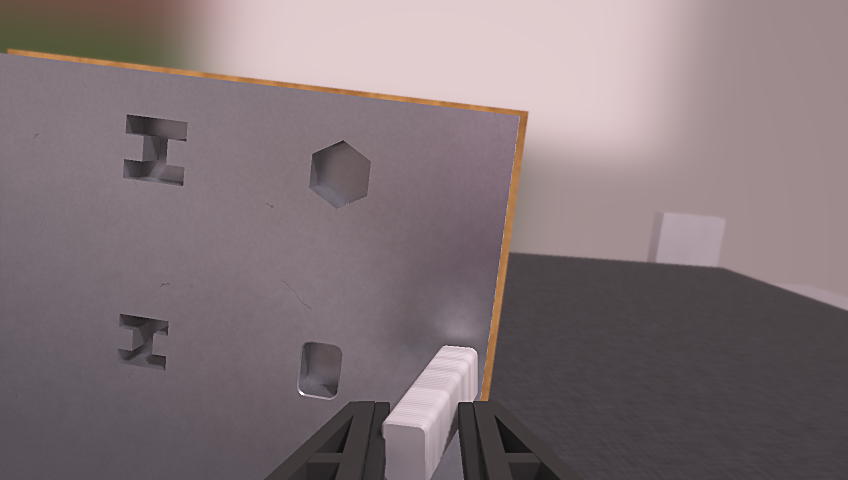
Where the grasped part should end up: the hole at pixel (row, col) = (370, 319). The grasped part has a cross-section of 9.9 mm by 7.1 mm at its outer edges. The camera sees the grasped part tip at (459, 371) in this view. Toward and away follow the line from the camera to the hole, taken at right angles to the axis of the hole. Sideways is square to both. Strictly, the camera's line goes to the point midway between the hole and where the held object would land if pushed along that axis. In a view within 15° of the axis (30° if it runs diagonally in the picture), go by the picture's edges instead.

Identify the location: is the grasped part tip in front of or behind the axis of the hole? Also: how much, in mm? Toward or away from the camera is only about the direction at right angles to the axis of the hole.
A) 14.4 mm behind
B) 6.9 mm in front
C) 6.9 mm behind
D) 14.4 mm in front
D
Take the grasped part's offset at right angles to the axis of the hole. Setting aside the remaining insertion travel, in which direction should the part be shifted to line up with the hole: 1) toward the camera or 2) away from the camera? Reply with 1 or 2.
2
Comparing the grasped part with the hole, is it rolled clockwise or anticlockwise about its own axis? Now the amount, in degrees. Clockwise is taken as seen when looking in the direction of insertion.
7° anticlockwise
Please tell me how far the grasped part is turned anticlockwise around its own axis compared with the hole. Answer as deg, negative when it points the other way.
7
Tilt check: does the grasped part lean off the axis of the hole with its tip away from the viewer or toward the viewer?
Toward
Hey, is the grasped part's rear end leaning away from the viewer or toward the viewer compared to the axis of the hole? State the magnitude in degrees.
8° away
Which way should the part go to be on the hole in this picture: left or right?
left
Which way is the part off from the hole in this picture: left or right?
right
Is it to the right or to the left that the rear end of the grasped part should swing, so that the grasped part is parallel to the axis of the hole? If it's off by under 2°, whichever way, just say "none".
Right
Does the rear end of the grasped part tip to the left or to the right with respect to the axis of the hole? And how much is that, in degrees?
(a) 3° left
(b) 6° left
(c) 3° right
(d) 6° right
b
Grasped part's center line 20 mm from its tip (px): (428, 417)
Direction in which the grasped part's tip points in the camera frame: [0.28, -0.21, 0.94]
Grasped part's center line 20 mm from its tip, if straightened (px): (449, 410)
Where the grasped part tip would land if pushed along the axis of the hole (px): (460, 366)
